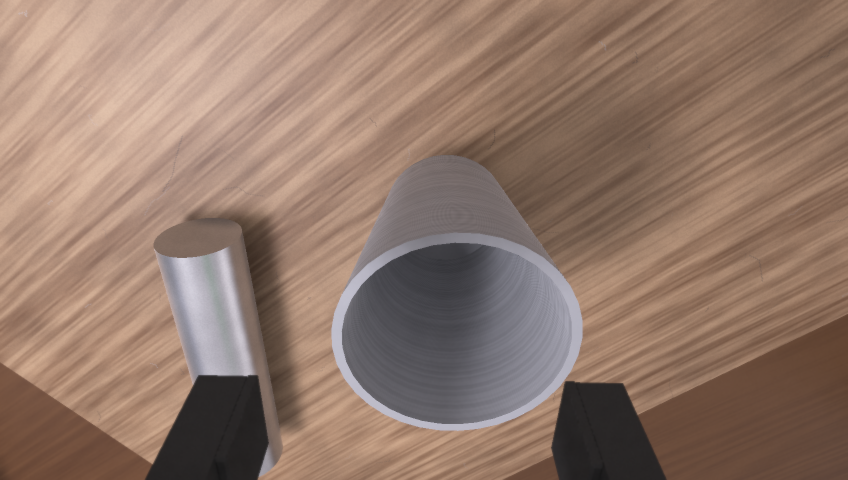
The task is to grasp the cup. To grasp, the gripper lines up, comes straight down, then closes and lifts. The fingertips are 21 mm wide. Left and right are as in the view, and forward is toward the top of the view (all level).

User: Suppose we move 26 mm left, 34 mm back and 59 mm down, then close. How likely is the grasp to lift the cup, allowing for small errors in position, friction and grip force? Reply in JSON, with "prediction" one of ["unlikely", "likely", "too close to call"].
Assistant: {"prediction": "too close to call"}

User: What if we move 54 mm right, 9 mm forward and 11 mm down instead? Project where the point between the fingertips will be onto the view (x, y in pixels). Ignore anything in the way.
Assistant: [642, 346]

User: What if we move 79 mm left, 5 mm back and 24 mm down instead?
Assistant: [115, 357]

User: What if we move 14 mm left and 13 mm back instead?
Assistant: [352, 452]

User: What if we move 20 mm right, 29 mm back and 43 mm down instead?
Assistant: [478, 374]
